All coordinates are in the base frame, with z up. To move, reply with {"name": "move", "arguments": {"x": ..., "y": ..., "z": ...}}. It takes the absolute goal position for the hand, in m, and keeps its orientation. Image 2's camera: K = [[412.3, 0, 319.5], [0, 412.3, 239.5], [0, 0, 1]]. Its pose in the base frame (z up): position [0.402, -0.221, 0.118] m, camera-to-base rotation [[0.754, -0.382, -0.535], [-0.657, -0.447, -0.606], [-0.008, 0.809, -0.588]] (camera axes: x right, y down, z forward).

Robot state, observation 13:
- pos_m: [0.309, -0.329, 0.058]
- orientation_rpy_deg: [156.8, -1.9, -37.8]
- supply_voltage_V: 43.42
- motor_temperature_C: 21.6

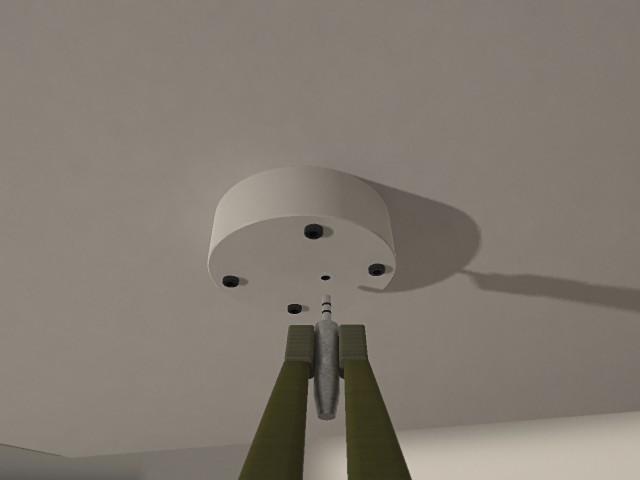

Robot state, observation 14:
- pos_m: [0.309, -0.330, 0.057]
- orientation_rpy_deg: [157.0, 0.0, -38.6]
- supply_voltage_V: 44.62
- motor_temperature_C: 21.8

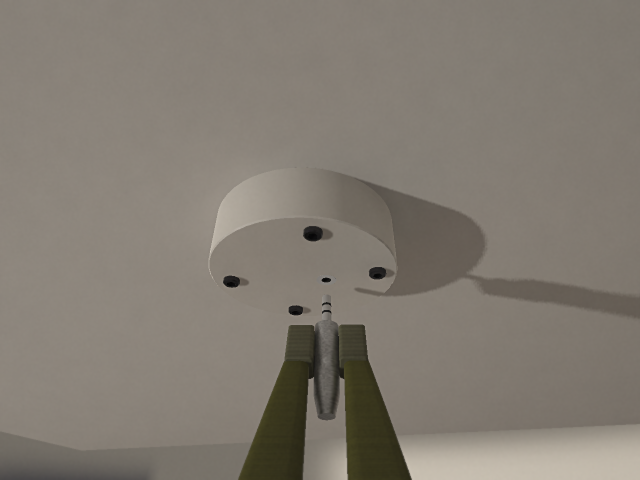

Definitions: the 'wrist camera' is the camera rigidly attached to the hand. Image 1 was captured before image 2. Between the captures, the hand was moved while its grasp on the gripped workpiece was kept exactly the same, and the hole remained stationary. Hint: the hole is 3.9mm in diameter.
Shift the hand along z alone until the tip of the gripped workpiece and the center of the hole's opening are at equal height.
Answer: {"name": "move", "arguments": {"x": 0.309, "y": -0.330, "z": 0.051}}
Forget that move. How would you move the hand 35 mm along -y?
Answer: {"name": "move", "arguments": {"x": 0.309, "y": -0.365, "z": 0.057}}
